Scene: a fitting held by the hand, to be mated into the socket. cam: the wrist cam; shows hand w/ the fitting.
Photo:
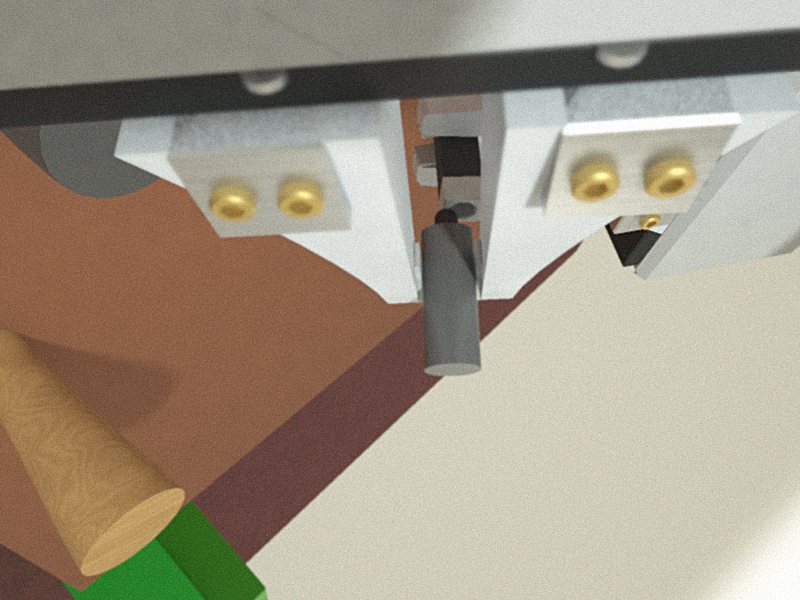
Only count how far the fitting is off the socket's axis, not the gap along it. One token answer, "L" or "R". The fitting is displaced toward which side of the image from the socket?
L
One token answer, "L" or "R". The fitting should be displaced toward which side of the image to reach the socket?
R
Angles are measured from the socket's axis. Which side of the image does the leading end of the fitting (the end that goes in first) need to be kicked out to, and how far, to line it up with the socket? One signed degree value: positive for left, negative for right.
2°
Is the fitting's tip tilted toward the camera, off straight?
Yes.
